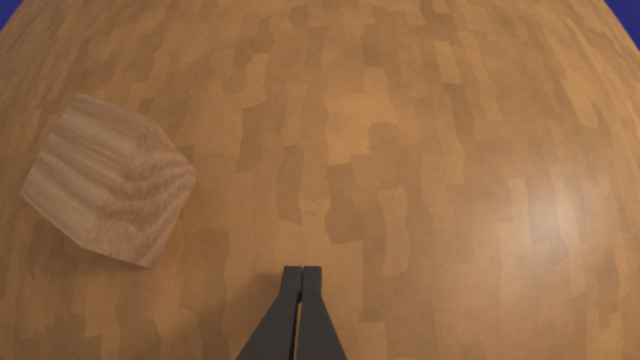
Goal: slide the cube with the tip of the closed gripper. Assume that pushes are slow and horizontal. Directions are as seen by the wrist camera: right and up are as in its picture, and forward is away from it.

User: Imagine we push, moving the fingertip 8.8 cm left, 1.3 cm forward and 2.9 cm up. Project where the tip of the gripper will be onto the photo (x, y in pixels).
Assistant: (146, 206)

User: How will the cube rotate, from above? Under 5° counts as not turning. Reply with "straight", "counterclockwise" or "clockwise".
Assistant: straight
